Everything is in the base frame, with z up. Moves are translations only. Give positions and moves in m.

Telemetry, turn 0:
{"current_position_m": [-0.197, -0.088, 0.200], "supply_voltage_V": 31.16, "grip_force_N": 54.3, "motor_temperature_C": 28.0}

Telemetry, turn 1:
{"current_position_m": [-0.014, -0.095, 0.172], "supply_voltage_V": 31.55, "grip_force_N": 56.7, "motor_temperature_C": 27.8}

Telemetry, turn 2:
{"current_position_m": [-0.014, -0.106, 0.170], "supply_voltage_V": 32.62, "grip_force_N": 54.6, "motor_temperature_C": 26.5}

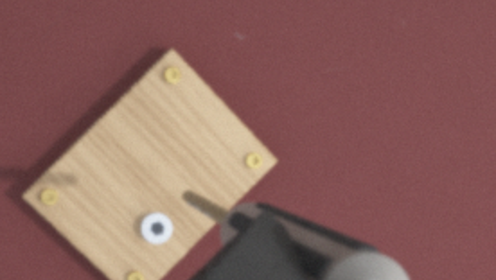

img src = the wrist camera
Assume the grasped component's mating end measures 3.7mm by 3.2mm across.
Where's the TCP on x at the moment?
-0.014
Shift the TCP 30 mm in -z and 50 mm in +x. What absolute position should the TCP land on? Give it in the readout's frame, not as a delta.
[0.036, -0.106, 0.140]
